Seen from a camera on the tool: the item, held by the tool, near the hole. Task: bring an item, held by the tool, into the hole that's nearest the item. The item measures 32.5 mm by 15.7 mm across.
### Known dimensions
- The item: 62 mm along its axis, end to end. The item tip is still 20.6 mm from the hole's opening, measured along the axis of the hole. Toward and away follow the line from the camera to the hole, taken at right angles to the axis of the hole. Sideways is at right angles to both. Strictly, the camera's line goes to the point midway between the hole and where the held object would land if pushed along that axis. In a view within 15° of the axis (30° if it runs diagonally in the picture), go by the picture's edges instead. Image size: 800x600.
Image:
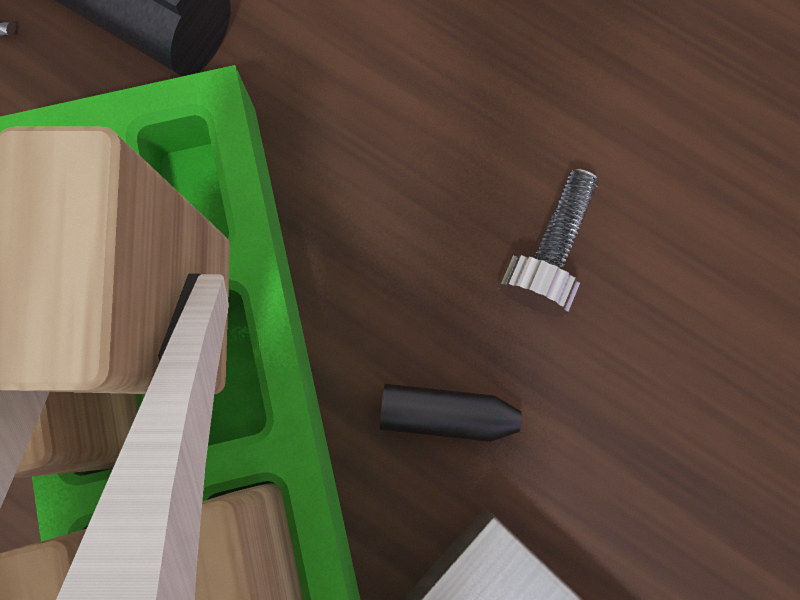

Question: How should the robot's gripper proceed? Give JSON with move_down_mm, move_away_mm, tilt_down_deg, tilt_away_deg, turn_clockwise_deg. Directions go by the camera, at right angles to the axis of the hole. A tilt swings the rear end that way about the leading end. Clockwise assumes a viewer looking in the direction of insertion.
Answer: {"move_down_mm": 7.6, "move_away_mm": -4.0, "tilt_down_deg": -2, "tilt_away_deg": 2, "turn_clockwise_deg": -13}
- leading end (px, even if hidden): (189, 313)
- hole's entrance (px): (214, 365)
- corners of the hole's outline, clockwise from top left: (163, 302), (238, 284), (267, 431), (190, 449)
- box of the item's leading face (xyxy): [151, 238, 226, 390]
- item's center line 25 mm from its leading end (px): (148, 296)
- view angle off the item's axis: 17.1°
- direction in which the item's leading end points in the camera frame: [0.00, 0.13, 0.99]
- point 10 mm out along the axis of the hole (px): (203, 361)
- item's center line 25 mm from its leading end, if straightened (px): (148, 289)
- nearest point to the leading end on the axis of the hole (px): (189, 355)
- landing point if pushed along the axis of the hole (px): (215, 328)
